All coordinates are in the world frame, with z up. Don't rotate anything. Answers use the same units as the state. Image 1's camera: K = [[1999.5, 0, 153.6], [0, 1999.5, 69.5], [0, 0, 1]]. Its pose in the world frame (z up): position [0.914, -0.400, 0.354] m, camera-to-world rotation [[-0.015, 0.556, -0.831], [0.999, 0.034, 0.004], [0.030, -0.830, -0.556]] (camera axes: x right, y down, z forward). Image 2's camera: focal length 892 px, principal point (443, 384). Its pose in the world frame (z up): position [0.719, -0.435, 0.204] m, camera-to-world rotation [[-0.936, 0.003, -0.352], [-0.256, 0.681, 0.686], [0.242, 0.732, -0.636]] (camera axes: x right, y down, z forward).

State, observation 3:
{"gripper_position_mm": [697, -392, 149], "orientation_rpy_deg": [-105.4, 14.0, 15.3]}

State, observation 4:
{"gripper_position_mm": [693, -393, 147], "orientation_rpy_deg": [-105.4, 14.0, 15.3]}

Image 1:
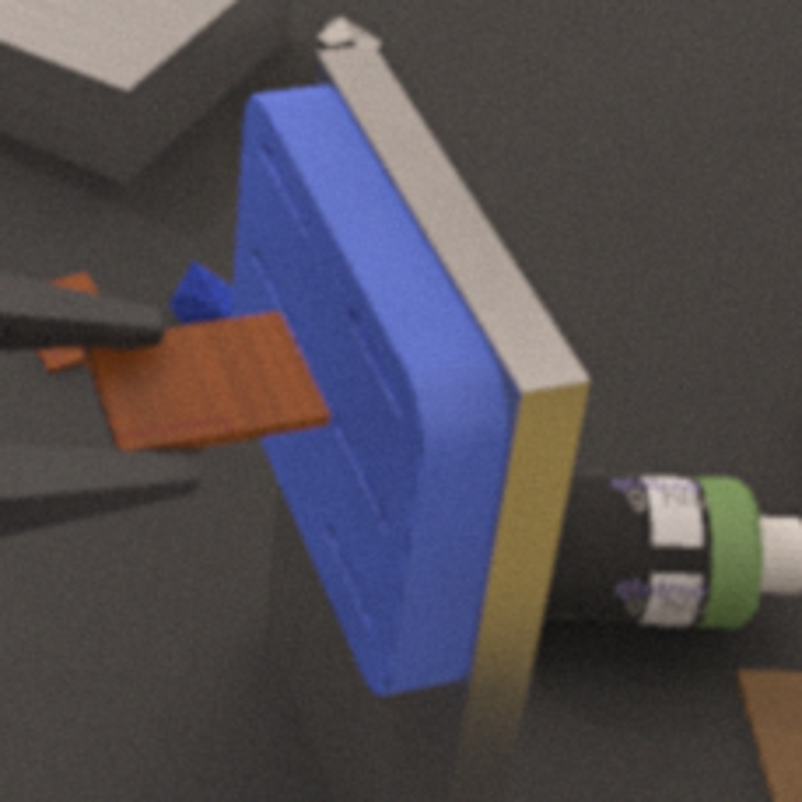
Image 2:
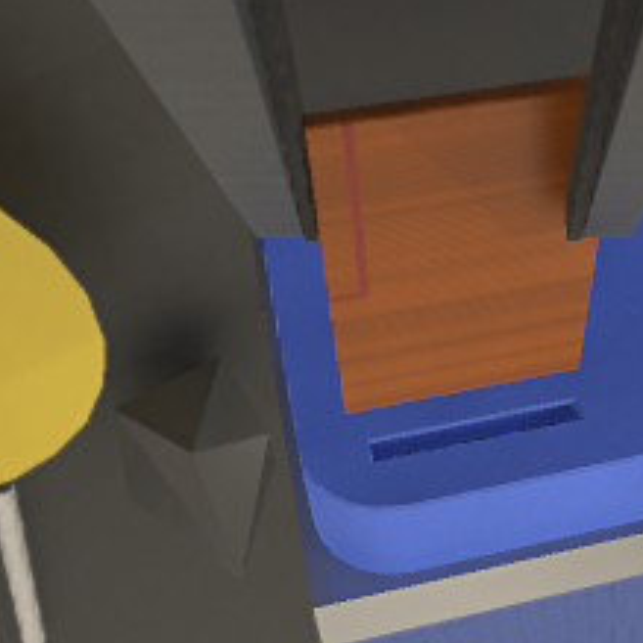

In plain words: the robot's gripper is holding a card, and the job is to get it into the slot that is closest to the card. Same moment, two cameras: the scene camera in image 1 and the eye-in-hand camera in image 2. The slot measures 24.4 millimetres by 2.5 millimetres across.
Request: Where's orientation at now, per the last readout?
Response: [-105.4, 14.0, 15.3]

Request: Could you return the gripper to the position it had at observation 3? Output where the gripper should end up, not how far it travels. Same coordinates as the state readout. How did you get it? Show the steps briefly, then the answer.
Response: Now at [693, -393, 147]
Move by [4, 1, 2]
x: 693 + 4 = 697
y: -393 + 1 = -392
z: 147 + 2 = 149
Final answer: [697, -392, 149]
